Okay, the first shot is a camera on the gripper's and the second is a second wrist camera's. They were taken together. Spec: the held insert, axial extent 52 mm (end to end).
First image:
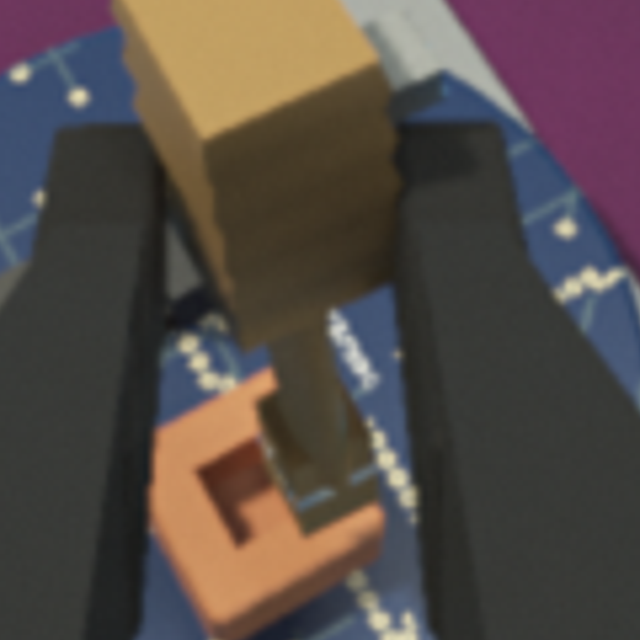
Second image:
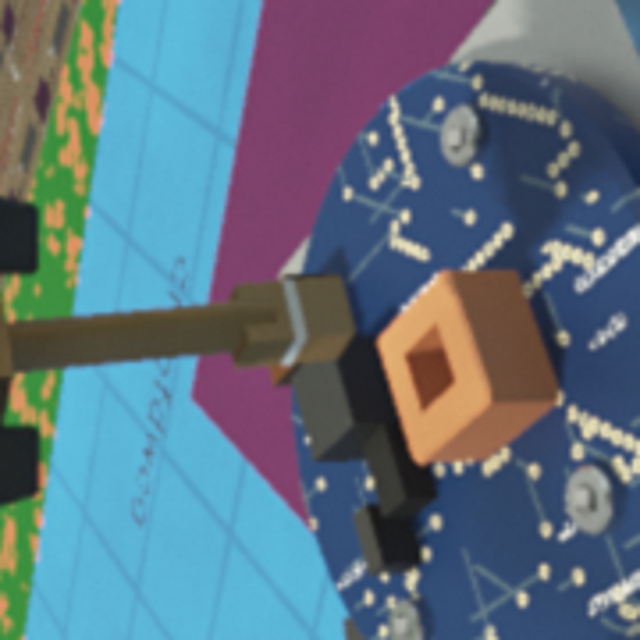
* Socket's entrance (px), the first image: x=254, y=486
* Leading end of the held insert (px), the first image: x=323, y=487
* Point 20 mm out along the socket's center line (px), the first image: x=249, y=399
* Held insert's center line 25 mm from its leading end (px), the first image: x=291, y=295
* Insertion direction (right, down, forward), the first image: [0.01, 0.54, 0.84]
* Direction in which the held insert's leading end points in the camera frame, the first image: [0.10, 0.68, 0.73]
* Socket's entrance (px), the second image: x=429, y=367
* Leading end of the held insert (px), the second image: x=339, y=317
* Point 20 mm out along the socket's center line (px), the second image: x=246, y=371
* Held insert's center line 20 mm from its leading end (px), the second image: x=130, y=337
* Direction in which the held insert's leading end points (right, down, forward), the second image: [0.98, -0.09, 0.20]
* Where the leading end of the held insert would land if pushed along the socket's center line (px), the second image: x=450, y=317
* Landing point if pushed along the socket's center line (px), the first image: x=322, y=535
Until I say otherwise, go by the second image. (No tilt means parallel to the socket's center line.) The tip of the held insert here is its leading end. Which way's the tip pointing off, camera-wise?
Toward the camera.
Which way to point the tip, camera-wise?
Away from the camera.
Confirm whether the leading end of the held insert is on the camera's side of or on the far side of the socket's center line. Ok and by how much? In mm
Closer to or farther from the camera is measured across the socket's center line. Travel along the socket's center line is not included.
3.6 mm to the camera's side
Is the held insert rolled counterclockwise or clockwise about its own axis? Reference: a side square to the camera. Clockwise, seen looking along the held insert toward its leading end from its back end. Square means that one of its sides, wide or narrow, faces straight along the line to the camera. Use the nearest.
Counterclockwise
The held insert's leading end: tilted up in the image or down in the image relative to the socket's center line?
Up
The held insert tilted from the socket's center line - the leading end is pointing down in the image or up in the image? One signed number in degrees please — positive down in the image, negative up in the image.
-5
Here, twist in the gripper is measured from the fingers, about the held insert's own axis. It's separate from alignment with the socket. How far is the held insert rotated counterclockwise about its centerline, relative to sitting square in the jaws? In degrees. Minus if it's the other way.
+25
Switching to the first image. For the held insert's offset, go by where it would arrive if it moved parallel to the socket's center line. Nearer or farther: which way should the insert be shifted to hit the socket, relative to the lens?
Farther
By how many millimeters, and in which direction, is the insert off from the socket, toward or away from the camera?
3.6 mm toward the camera
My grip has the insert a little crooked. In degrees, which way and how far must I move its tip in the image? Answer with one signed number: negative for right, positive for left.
5°
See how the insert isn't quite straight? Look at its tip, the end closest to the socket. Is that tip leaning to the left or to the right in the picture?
Right
